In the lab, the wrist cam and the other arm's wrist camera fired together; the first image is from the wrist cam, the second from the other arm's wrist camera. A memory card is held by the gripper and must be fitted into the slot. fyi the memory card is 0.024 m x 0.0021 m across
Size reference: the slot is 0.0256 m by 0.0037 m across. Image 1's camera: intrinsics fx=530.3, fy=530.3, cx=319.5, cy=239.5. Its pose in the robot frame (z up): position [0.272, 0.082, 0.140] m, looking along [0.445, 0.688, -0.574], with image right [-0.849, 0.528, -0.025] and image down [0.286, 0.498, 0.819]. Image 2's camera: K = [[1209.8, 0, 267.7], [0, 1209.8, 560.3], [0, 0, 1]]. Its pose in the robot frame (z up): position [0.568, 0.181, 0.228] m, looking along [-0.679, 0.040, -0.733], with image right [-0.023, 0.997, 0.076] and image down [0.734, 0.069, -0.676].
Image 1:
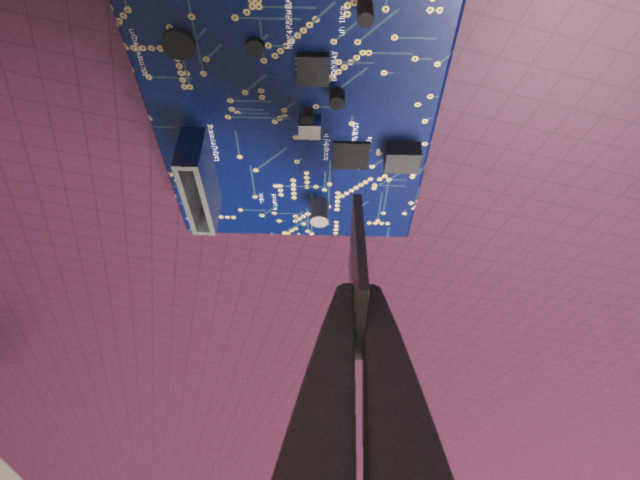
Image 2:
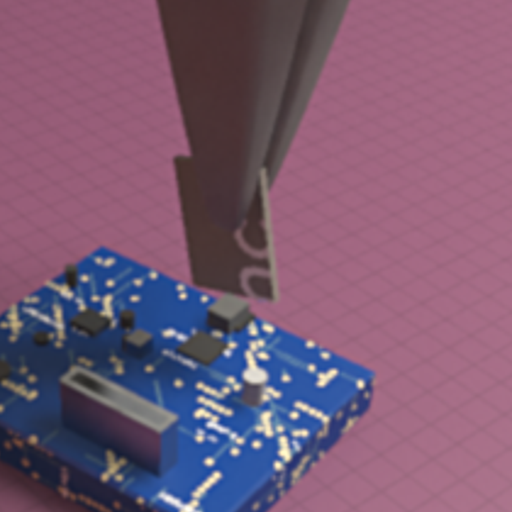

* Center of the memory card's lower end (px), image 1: [354, 230]
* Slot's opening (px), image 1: [195, 203]
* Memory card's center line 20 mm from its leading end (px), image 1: [358, 286]
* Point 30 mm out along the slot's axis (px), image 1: [174, 304]
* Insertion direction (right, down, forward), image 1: [0.03, -0.82, 0.57]
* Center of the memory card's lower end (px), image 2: [235, 293]
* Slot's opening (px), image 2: [118, 398]
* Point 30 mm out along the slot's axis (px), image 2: [116, 284]
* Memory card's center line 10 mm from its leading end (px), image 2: [230, 254]
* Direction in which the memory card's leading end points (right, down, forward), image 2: [0.10, 0.77, 0.63]
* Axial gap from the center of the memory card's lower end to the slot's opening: 6 mm
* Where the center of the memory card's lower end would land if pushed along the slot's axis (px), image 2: [233, 313]
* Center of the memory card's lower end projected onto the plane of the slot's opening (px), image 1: [354, 212]
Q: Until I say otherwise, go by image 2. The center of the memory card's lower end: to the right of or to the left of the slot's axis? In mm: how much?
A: 26 mm right
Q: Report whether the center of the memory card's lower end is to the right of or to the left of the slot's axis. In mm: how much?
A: 26 mm right
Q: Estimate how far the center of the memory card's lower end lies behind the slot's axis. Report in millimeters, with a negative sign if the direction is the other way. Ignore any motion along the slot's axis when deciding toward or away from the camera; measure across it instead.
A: 33
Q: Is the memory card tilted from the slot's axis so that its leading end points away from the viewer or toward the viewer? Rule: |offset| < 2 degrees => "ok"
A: Toward
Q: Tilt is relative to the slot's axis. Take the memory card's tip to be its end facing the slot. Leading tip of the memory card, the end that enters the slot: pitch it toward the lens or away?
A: Away
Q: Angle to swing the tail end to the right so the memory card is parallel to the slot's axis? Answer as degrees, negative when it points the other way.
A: 10
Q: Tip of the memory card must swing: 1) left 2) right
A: 1
